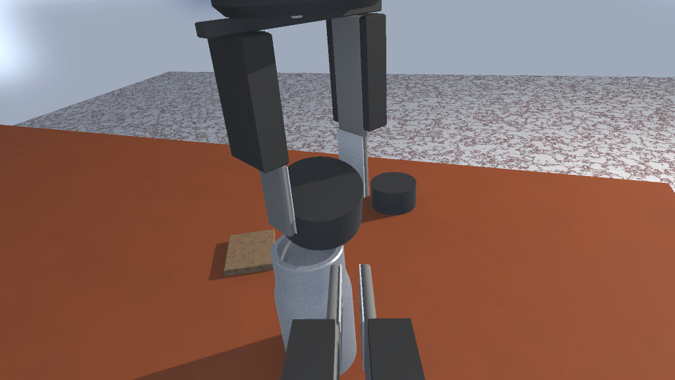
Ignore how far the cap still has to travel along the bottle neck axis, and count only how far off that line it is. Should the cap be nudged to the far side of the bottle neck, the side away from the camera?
No
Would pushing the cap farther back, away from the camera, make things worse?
Yes
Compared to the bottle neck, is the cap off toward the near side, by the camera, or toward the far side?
Toward the far side, 11.7 mm.
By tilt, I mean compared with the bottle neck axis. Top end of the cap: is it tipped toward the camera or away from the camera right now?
toward
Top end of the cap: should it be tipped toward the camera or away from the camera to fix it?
away
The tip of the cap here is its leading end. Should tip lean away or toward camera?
toward
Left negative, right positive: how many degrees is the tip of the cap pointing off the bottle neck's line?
-2°
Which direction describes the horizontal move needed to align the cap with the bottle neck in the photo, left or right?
Left
